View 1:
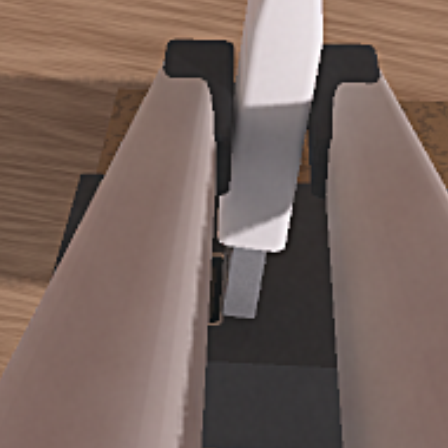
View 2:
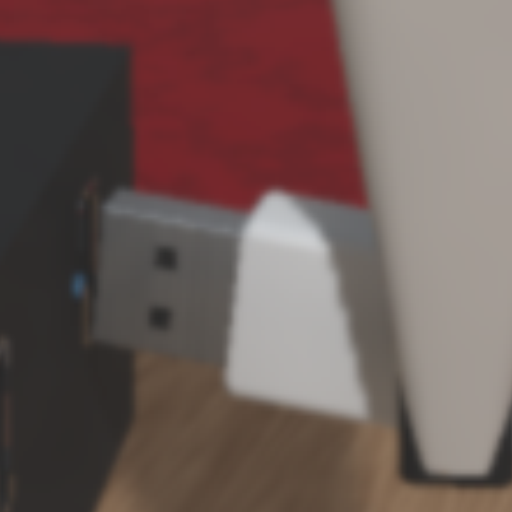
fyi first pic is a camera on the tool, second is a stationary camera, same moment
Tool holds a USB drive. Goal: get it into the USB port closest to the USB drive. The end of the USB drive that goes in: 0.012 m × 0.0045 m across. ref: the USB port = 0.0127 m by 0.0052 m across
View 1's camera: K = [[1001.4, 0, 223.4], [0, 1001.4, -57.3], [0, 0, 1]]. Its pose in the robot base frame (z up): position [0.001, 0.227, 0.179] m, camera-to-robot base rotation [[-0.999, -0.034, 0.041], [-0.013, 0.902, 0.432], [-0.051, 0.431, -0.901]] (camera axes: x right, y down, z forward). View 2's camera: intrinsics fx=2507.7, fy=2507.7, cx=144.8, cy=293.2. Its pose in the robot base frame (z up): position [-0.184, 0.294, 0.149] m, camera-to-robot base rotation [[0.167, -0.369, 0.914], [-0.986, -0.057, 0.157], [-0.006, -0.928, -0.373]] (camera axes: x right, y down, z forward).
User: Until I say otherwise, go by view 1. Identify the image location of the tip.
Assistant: (238, 288)
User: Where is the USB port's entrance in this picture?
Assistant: (203, 287)
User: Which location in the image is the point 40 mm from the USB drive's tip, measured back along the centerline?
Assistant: (282, 26)
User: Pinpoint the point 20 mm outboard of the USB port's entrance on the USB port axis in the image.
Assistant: (203, 173)
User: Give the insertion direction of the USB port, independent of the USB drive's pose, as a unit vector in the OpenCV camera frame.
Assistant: [-0.01, 0.90, 0.43]
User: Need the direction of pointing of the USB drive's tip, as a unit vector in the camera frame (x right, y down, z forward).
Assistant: [-0.13, 0.93, 0.34]
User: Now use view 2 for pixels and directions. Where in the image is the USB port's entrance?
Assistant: (90, 263)
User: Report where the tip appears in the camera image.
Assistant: (103, 264)
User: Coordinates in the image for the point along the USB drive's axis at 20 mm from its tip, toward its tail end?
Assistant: (342, 311)
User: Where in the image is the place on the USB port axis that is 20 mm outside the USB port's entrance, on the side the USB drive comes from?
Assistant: (328, 276)
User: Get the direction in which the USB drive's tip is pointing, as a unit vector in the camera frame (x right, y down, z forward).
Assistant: [-0.96, -0.19, 0.22]
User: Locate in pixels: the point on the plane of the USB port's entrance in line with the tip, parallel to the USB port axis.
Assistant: (78, 263)
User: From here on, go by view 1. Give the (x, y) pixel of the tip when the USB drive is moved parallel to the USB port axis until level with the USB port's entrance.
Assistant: (238, 299)
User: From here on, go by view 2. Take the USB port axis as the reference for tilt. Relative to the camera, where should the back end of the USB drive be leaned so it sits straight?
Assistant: Away from the camera
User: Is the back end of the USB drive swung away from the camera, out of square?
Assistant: No
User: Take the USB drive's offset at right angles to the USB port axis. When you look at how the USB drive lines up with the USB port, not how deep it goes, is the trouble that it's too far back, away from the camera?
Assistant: No
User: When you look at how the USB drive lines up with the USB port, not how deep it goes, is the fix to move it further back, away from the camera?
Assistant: Yes
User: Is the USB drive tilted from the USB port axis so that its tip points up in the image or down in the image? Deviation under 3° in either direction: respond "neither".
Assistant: Up
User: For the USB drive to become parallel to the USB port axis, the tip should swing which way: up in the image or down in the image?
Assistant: Down
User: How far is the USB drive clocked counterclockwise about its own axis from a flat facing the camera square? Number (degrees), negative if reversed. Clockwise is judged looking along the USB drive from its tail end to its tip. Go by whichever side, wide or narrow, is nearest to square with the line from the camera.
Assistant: +24
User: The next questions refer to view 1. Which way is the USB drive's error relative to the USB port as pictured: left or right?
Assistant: Right
